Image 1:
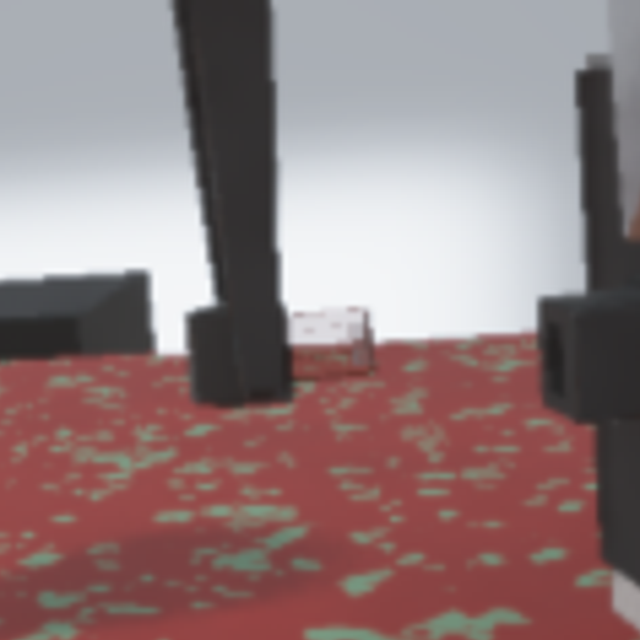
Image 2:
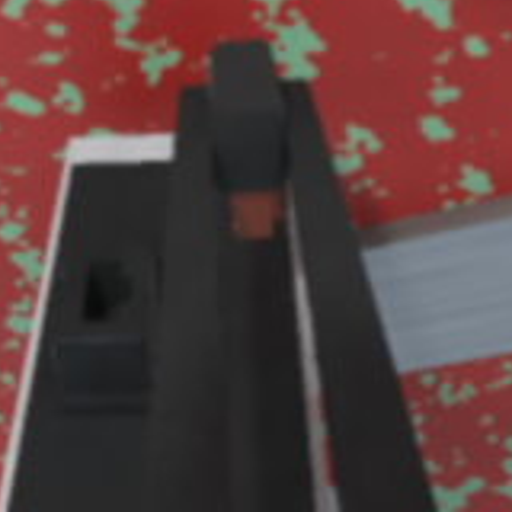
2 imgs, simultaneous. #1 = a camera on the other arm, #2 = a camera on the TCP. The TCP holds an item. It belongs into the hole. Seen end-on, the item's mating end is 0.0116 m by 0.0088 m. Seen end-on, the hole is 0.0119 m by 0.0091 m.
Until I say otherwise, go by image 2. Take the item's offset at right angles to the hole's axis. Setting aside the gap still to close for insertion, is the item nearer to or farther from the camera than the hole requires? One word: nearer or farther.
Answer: nearer

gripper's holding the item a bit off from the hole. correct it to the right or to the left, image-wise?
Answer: to the left
